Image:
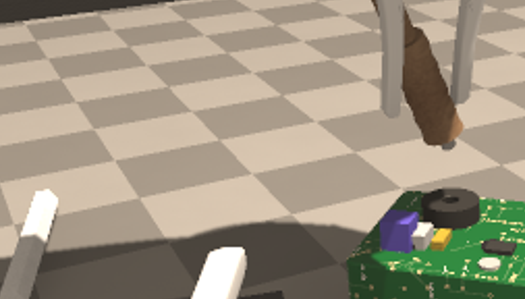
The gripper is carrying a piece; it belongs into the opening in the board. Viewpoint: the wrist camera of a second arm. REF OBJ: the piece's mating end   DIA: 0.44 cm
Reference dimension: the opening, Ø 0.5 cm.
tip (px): [449, 146]
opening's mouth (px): [450, 199]
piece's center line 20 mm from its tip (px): [424, 88]
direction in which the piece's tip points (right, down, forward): [0.33, 0.72, 0.61]
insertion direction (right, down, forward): [0.02, 0.89, 0.46]
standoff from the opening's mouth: 16 mm
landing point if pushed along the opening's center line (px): [450, 197]

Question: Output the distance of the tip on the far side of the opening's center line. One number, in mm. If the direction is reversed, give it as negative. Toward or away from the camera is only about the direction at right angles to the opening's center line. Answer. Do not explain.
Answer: 1

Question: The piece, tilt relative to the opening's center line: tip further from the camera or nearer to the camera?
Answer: further

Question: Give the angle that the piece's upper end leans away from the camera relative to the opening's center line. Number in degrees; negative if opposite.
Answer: -12
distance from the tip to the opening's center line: 1 mm
